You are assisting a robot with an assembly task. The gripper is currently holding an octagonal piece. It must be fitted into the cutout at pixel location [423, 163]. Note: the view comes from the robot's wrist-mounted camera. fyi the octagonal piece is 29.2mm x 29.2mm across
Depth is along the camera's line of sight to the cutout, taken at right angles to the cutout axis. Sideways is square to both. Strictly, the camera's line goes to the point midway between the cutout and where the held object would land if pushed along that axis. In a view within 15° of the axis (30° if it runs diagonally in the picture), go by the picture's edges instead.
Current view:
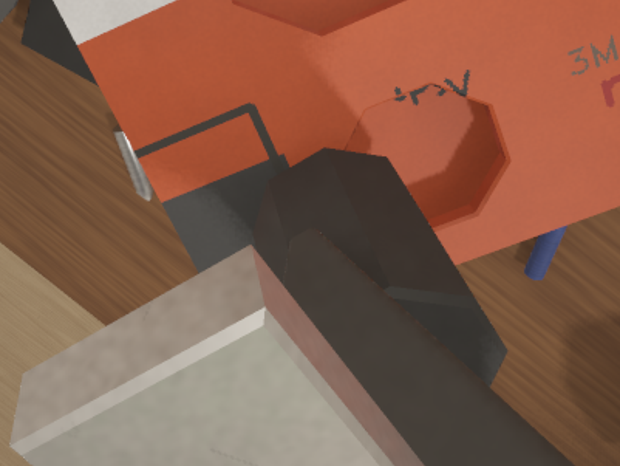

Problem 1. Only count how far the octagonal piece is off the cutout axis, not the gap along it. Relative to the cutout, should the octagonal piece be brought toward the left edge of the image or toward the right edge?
It should be brought toward the right edge.
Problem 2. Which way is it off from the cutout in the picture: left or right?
Left
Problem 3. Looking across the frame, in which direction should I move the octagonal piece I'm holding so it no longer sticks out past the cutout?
To the right.
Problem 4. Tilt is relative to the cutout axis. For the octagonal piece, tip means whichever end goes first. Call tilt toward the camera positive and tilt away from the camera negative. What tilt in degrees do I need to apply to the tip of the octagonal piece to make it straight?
-5°
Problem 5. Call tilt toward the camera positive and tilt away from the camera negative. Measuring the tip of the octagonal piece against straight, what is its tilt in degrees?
+5°
